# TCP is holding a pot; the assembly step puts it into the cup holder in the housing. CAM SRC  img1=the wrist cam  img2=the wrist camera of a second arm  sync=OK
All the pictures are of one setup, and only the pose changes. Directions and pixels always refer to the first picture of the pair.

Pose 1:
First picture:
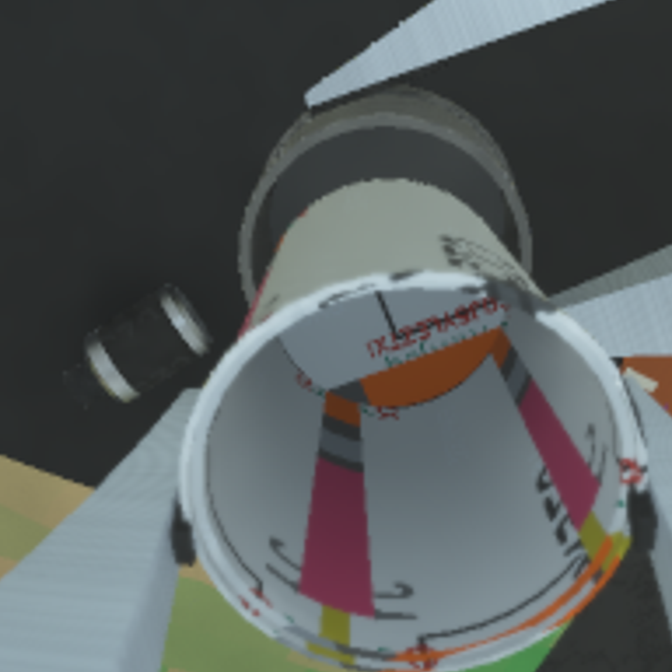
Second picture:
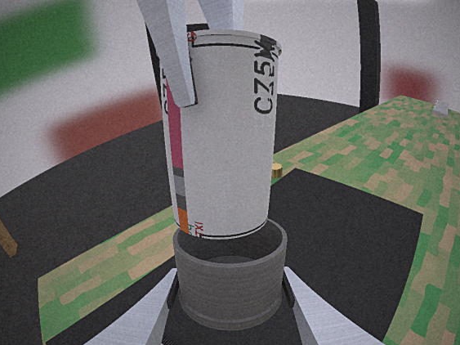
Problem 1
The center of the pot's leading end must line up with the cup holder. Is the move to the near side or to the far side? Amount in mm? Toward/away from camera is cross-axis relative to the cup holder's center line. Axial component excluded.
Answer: 4.7 mm to the near side
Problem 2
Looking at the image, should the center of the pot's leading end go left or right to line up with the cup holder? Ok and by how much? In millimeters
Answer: 0.9 mm left
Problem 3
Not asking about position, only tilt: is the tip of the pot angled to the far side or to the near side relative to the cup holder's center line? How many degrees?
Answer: 2° to the far side
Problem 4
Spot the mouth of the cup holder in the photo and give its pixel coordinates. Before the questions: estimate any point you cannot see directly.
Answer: (385, 260)
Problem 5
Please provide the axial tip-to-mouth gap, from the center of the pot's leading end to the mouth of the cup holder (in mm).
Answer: 10.7

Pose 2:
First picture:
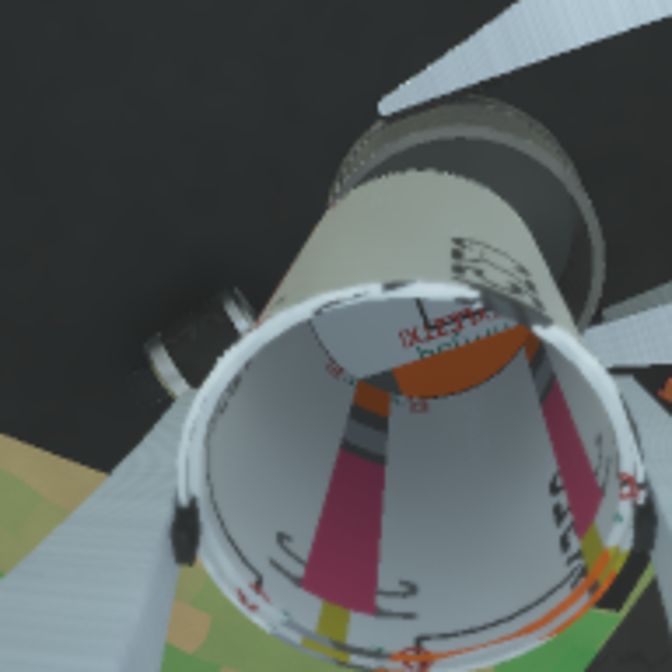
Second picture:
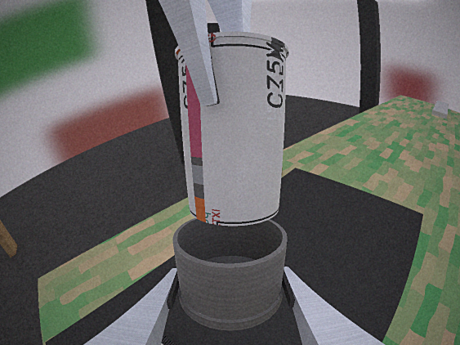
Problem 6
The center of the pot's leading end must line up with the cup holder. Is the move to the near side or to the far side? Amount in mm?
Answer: 0.2 mm to the near side
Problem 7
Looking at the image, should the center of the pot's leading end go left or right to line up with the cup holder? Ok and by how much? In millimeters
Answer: 7.9 mm right
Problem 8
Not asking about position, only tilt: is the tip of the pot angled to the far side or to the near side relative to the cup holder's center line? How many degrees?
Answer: 0°
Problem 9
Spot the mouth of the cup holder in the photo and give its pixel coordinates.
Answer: (460, 269)
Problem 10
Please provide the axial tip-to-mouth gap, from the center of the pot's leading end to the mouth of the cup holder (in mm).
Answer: 12.6
